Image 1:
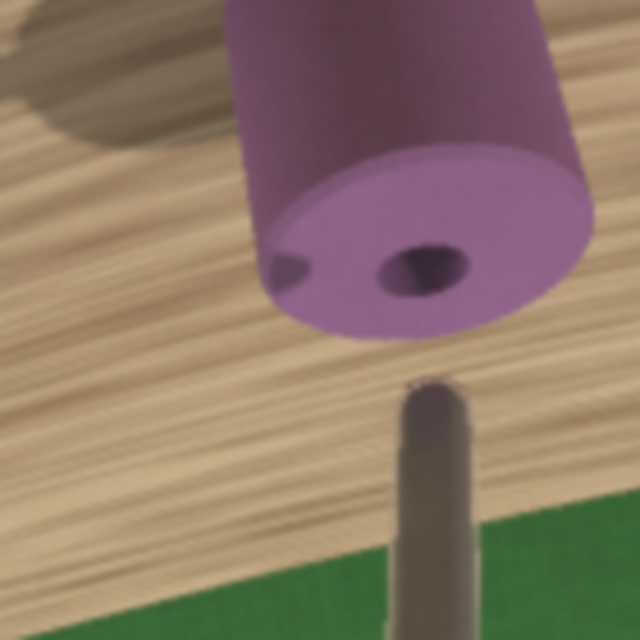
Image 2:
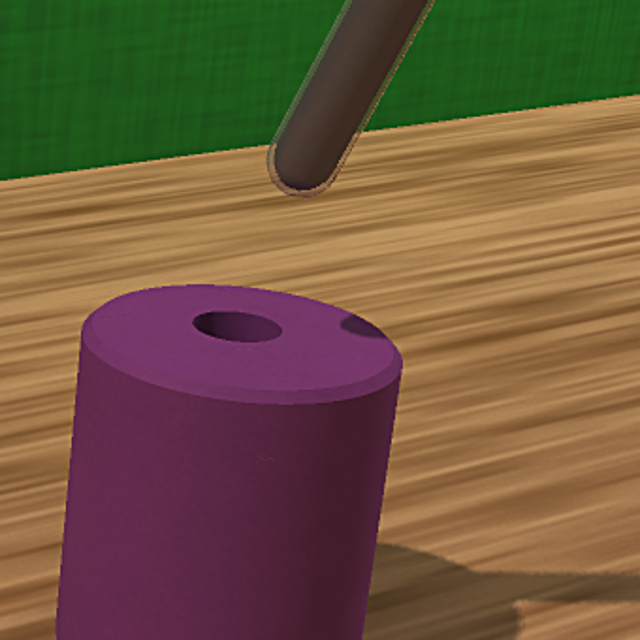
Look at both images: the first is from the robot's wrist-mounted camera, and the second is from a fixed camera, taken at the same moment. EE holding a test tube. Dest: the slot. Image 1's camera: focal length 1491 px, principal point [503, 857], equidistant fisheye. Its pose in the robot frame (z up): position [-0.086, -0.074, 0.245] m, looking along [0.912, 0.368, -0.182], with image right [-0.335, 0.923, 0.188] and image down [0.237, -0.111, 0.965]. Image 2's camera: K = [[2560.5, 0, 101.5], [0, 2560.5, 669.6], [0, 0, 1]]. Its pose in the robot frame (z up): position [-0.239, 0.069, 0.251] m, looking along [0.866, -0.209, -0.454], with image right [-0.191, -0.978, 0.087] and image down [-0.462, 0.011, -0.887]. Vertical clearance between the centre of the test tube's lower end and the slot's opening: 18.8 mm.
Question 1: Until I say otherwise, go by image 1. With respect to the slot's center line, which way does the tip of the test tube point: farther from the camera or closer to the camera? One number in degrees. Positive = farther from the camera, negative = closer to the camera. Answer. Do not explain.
22
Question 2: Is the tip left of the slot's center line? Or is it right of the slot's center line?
left
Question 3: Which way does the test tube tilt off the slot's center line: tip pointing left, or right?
right
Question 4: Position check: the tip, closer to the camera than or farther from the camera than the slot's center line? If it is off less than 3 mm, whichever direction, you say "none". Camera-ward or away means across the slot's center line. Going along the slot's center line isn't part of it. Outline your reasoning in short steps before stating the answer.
Image 1: tip at [434, 388], slot at [423, 271]
Image 2: tip at [287, 189], slot at [237, 326]
Let g be the gap along the axis, d the offset away from image 1's camera, and s the offset to the right in image 1
s ≈ -1.4 mm
In image 1 it looks 13.1 mm out along the axis: 0.84 g + 0.55 d = 13.1
In image 2 it looks 4.1 mm across the axis (right is positive): -0.63 d - 0.78 s = 4.1
Solving: g = 18.7 mm, d = -4.8 mm
Answer: closer
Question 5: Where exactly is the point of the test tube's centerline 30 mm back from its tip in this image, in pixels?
[434, 589]
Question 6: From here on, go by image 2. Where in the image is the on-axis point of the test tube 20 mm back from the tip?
[363, 50]
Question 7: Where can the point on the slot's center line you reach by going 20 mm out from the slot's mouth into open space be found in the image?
[255, 169]
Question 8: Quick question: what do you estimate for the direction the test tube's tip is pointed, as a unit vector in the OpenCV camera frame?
[-0.39, 0.69, 0.61]
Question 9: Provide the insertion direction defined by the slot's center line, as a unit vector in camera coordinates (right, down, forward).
[-0.09, 0.89, 0.45]
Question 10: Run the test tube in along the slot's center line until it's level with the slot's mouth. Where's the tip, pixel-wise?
[269, 337]
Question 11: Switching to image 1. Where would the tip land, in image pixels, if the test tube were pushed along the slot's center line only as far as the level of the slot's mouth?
[407, 252]
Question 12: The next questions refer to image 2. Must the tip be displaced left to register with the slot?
yes
